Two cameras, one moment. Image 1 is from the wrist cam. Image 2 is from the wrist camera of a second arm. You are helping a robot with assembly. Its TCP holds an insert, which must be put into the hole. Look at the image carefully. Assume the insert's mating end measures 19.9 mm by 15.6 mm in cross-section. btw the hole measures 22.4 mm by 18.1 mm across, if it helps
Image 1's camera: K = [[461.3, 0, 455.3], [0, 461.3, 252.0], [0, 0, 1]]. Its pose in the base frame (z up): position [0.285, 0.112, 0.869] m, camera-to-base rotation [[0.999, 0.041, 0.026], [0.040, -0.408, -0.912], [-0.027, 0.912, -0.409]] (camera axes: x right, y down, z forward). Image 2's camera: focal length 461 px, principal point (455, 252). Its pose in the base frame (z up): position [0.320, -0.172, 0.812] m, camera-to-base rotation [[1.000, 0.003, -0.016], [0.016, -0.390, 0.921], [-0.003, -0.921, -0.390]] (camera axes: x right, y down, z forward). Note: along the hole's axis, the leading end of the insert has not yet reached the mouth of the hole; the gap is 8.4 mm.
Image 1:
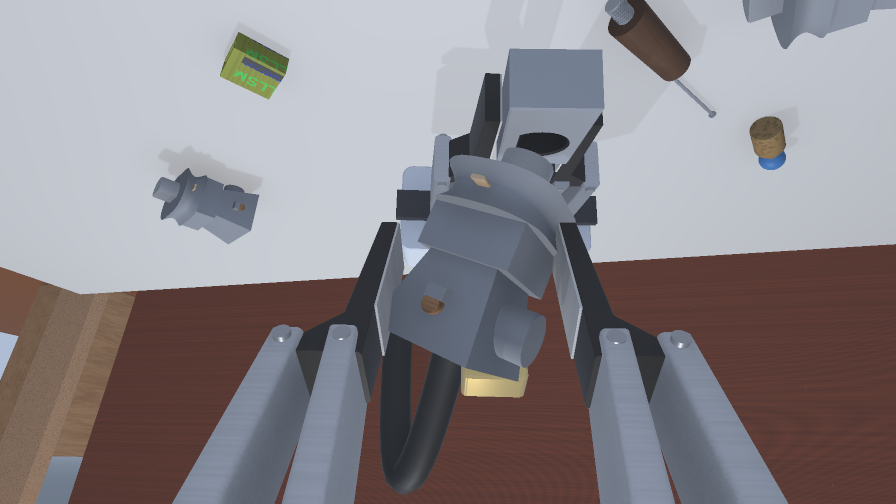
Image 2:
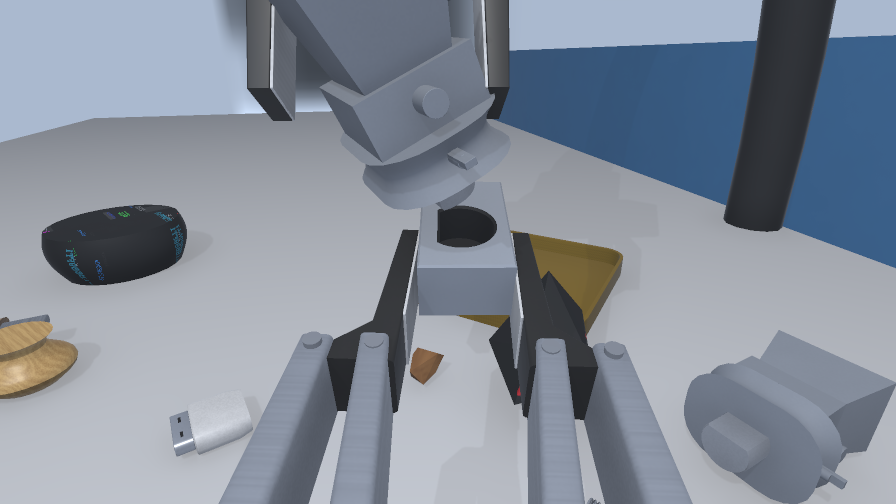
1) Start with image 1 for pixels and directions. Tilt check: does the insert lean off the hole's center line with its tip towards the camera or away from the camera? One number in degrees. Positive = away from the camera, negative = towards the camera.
4
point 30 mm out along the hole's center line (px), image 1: (537, 223)
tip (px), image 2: (447, 193)
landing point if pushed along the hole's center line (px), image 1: (527, 138)
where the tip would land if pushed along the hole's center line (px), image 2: (447, 215)
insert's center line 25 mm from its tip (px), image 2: (416, 125)
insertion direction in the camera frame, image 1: [0.01, -0.99, 0.15]
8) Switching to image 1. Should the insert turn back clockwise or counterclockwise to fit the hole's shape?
clockwise
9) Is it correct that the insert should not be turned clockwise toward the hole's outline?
No
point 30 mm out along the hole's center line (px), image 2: (463, 140)
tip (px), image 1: (528, 161)
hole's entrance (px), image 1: (537, 145)
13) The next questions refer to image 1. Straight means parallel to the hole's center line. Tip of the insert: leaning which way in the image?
Right
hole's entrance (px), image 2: (460, 225)
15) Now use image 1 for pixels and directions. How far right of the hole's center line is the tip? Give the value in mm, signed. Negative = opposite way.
-3.3
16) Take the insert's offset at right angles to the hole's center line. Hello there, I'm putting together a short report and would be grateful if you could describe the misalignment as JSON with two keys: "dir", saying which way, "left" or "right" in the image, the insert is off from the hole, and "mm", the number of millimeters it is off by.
{"dir": "left", "mm": 3.3}
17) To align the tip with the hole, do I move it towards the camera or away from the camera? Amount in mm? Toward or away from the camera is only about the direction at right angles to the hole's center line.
6.5 mm away
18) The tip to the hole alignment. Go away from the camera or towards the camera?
away
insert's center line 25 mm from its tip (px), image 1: (502, 223)
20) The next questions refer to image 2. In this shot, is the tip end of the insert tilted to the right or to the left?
It's tilted to the right.
